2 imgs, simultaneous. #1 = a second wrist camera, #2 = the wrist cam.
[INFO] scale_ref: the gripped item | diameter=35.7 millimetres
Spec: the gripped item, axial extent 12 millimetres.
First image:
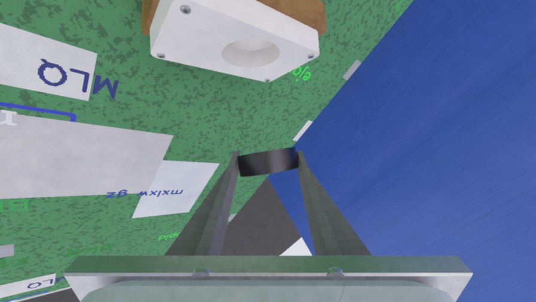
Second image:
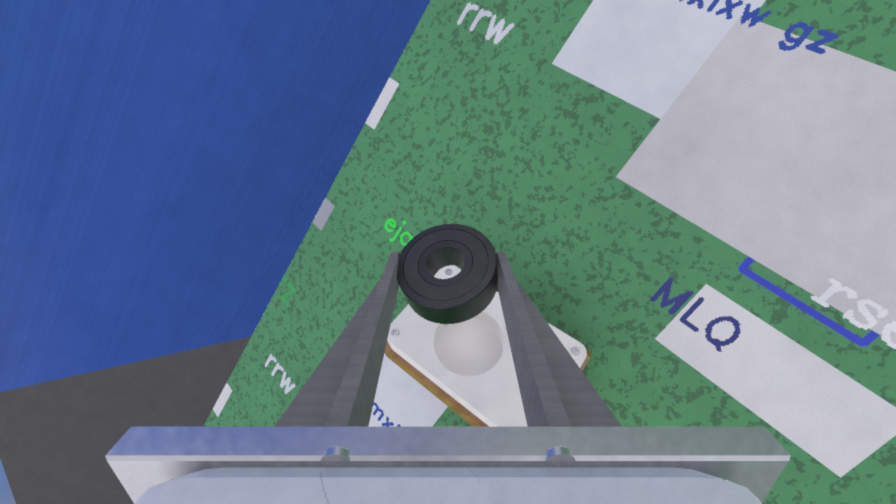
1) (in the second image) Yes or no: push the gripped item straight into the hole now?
No. Tilt the gripped item's rear end 6 degrees right, pivoting on its leading end. Shift the gripped item 6 mm right. Then push it straight in.
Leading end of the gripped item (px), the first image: [266, 151]
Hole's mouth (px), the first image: [250, 55]
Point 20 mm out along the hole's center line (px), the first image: [252, 86]
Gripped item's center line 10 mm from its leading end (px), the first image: [269, 168]
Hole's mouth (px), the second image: [468, 340]
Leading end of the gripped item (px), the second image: [450, 280]
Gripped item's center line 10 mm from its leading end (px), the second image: [446, 265]
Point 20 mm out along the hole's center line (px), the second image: [467, 324]
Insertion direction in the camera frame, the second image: [0.06, 0.57, 0.82]
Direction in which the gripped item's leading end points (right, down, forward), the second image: [0.16, 0.58, 0.80]
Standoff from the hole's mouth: 60 mm
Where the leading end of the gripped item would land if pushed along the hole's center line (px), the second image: [457, 340]
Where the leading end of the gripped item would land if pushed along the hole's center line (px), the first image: [260, 54]
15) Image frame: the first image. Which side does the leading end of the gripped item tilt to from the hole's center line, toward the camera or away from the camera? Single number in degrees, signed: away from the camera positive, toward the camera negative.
-1
